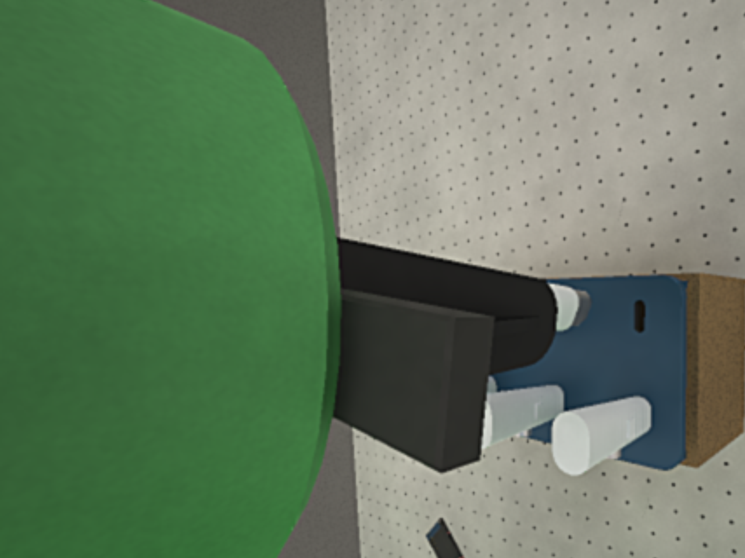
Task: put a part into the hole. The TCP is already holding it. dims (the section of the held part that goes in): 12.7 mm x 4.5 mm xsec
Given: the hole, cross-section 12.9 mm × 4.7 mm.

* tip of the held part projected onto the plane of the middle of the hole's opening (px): (625, 308)
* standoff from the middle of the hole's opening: 28.4 mm
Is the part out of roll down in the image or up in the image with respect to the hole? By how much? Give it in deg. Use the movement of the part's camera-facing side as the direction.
22° down
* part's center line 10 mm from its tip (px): (570, 308)
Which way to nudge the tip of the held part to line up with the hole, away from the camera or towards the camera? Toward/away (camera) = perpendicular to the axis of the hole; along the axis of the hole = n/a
towards
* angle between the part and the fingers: 0°
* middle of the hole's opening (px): (639, 316)
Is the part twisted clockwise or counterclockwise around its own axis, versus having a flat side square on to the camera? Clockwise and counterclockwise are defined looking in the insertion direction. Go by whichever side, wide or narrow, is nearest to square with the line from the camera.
clockwise
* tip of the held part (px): (586, 308)
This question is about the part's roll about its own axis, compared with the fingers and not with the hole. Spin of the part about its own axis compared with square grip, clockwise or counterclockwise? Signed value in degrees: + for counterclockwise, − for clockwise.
-15
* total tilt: 1°
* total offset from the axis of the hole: 7.0 mm
